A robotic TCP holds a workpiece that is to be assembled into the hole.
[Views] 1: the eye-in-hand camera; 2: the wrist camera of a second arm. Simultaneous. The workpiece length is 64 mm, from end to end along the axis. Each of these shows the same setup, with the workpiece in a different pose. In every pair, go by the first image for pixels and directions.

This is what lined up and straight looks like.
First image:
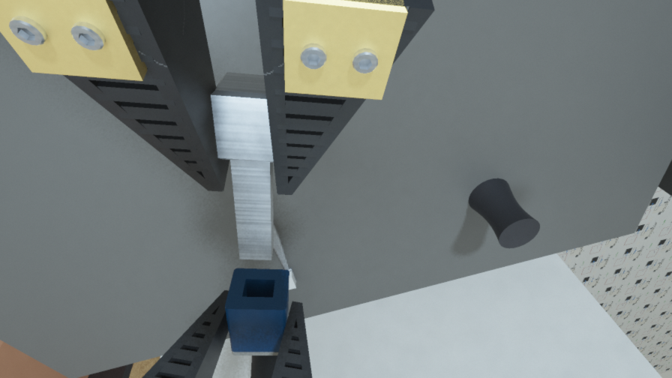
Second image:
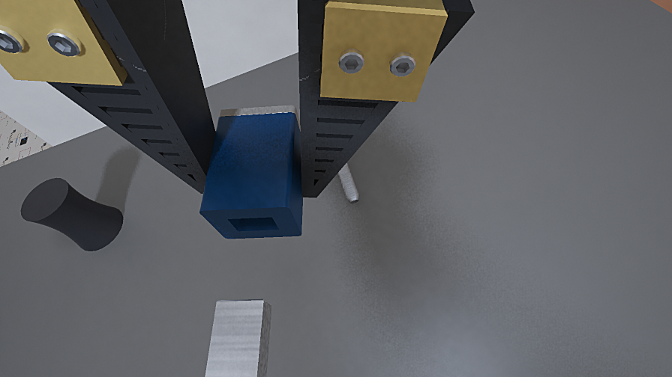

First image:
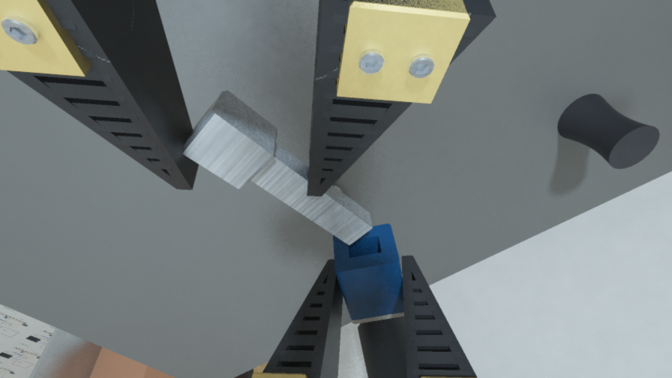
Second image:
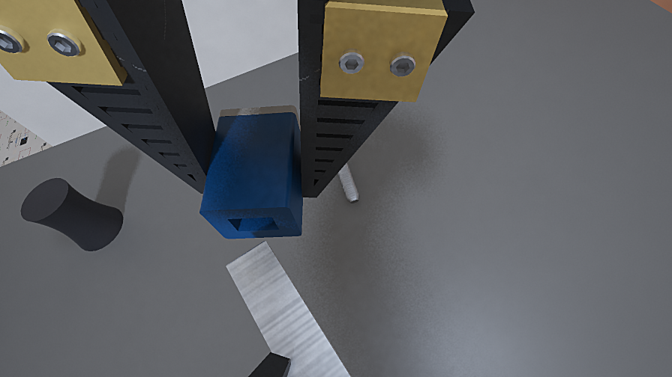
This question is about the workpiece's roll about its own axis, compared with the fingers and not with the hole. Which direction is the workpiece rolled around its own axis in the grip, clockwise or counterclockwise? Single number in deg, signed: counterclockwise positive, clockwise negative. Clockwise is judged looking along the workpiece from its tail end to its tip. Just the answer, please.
1
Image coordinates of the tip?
(360, 229)
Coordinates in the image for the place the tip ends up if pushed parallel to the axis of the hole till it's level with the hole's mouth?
(364, 247)
